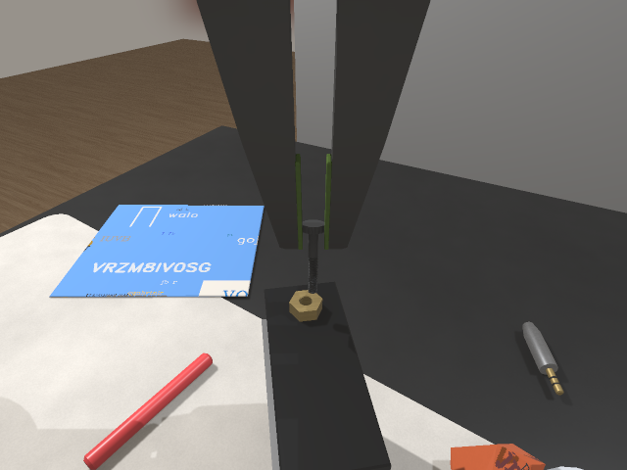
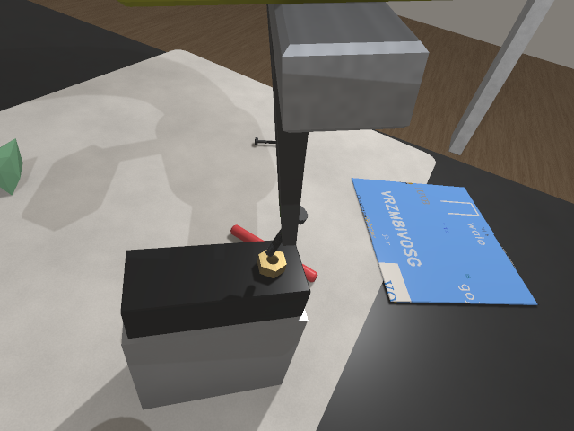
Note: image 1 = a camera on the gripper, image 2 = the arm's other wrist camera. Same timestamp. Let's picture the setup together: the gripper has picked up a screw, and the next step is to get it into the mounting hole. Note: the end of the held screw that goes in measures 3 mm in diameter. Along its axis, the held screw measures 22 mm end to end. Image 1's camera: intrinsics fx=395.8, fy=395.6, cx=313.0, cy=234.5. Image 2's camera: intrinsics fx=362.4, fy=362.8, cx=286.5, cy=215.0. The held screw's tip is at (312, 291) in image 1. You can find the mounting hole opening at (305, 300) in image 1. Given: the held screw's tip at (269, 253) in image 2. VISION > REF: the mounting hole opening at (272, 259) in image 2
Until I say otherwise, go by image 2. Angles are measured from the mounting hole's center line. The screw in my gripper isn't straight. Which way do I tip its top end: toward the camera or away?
Toward the camera.
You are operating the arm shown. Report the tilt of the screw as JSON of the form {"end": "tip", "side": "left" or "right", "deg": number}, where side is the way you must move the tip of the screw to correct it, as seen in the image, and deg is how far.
{"end": "tip", "side": "right", "deg": 16}
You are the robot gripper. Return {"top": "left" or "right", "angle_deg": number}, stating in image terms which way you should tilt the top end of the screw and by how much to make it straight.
{"top": "left", "angle_deg": 16}
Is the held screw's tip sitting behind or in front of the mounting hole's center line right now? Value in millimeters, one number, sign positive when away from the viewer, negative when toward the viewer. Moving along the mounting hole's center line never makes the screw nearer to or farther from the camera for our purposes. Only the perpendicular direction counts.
-2.5
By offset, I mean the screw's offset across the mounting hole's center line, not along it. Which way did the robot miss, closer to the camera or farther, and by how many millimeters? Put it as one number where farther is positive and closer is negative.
-2.5 mm
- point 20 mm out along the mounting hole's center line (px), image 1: (305, 251)
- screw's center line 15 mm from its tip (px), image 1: (313, 246)
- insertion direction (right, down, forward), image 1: [0.00, 0.81, 0.58]
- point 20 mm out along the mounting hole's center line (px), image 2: (281, 221)
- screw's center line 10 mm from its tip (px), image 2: (281, 235)
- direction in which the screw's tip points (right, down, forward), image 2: [-0.43, 0.65, 0.62]
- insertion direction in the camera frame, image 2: [-0.17, 0.70, 0.69]
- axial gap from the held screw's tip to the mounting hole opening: 5.9 mm
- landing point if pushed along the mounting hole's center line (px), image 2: (267, 263)
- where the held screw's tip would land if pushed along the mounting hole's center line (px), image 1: (312, 305)
